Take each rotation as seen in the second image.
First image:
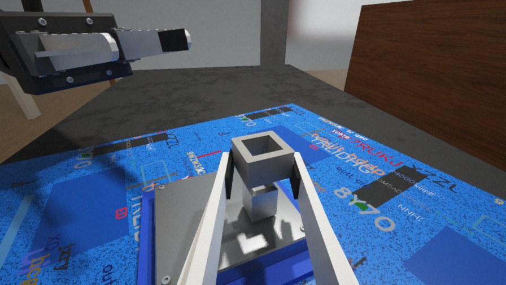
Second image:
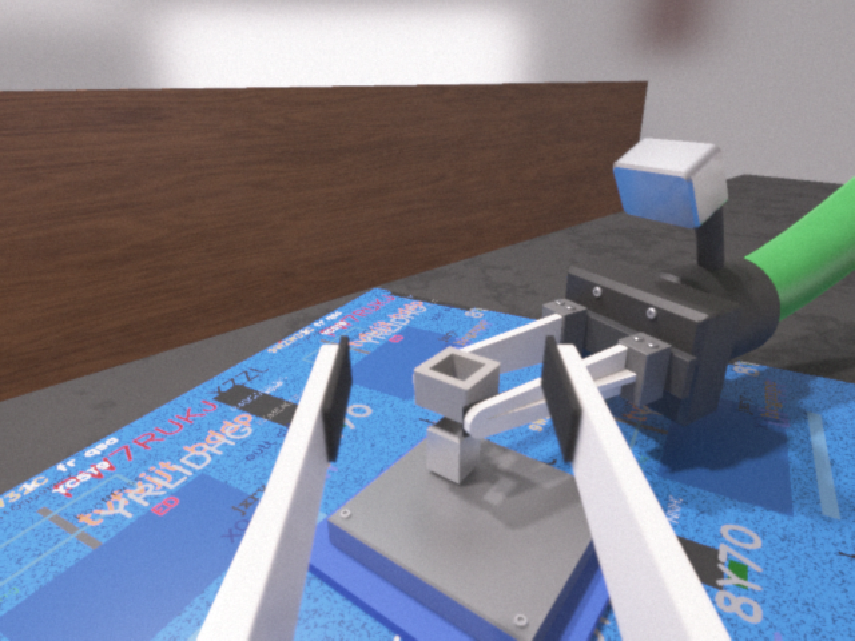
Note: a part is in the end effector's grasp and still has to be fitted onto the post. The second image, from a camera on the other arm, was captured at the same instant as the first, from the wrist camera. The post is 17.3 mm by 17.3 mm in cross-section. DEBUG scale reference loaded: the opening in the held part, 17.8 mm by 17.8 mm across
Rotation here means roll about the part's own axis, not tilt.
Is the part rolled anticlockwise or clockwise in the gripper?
anticlockwise
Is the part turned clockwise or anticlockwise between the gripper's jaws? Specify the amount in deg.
22° anticlockwise
